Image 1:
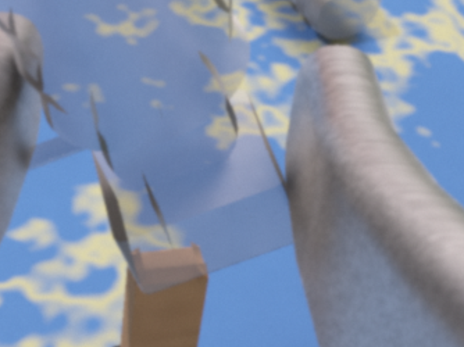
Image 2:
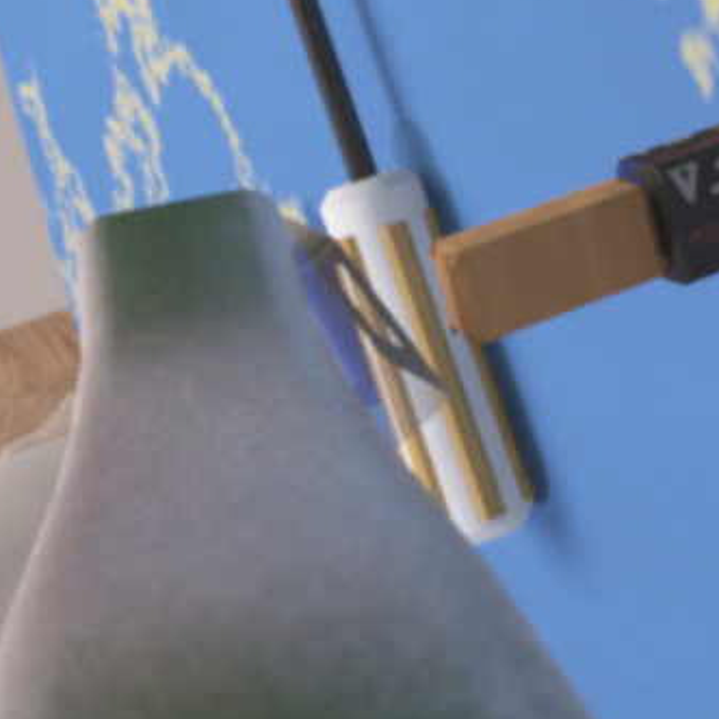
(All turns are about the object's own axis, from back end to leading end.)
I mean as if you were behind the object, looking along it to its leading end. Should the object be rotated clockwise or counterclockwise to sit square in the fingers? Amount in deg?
clockwise, 18°
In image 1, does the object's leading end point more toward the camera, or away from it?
away
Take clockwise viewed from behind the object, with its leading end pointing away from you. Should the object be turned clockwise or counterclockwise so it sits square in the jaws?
clockwise
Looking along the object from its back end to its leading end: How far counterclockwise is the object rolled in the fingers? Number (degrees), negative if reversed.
18
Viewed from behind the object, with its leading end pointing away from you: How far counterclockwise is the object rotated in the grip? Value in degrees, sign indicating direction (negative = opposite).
18
